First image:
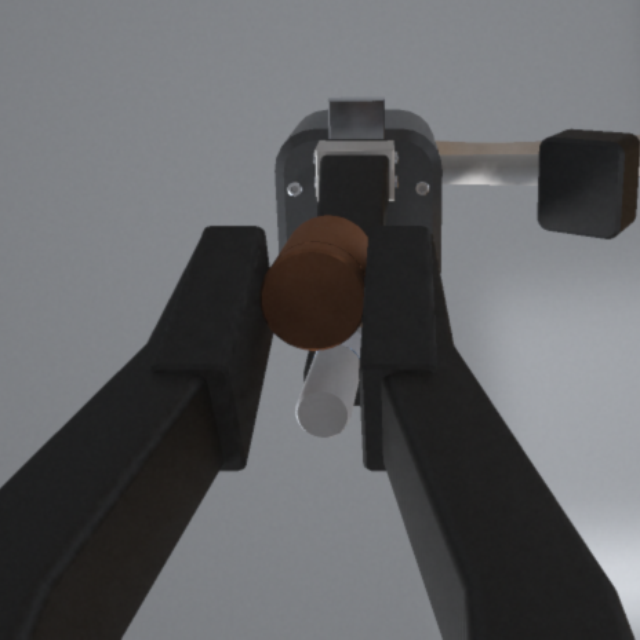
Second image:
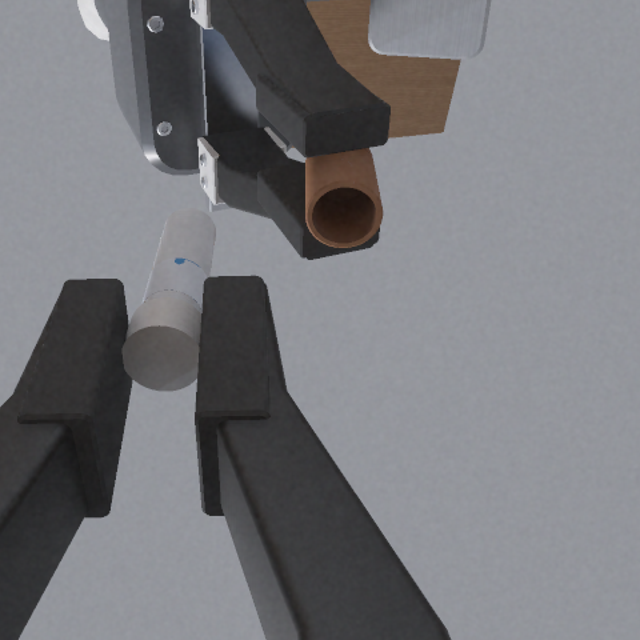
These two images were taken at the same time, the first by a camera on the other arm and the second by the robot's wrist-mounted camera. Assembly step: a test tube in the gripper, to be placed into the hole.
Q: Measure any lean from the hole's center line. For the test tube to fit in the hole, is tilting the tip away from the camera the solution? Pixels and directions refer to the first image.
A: No

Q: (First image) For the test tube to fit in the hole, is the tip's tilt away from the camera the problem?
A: Yes

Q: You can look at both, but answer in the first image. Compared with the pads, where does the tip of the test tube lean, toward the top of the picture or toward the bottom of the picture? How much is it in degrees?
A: up, 3°

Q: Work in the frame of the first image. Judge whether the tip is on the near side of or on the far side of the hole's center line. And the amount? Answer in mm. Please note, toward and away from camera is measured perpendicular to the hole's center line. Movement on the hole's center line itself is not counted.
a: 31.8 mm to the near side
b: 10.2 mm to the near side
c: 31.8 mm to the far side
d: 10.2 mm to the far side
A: c

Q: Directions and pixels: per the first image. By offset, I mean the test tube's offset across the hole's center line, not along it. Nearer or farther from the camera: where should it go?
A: nearer

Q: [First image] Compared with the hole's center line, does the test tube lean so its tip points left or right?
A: left

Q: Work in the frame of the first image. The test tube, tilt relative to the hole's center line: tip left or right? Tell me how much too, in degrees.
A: left, 2°
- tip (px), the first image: [322, 414]
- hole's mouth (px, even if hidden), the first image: [329, 258]
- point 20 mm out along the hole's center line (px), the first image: [338, 234]
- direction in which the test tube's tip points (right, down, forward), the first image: [-0.04, 0.24, -0.97]
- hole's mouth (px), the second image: [344, 216]
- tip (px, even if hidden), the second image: [190, 229]
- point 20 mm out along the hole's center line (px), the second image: [349, 267]
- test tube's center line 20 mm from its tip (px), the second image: [179, 278]
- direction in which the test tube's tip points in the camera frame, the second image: [0.04, -0.50, 0.86]
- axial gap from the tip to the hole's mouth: 2.6 mm
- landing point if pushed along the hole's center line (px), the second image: [192, 223]
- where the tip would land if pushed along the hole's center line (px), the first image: [321, 420]
